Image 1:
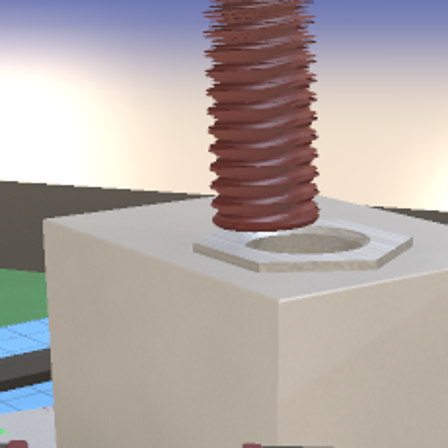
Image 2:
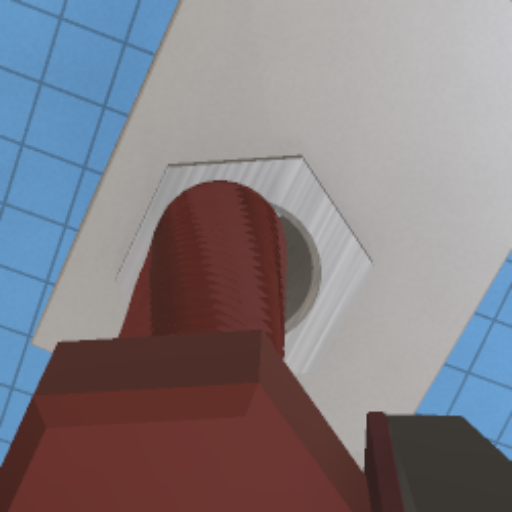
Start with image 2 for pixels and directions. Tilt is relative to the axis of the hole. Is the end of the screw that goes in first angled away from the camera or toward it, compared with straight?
away

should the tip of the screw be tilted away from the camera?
no

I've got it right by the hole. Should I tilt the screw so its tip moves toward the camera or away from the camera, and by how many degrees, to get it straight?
Tip toward the camera, 2°

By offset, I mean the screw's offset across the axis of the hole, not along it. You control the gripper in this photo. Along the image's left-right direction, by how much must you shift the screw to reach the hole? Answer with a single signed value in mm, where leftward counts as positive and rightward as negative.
-3.8 mm

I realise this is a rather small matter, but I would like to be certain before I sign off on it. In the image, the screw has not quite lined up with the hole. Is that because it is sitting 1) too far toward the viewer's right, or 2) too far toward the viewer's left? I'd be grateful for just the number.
2

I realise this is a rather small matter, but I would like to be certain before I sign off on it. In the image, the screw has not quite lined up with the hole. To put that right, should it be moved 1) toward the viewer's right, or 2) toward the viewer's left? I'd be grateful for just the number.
1

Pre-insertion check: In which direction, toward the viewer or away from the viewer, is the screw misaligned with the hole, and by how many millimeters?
Toward the viewer, 5.7 mm

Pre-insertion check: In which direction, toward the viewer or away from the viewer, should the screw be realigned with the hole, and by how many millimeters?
Away from the viewer, 5.7 mm

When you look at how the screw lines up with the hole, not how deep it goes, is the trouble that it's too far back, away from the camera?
No
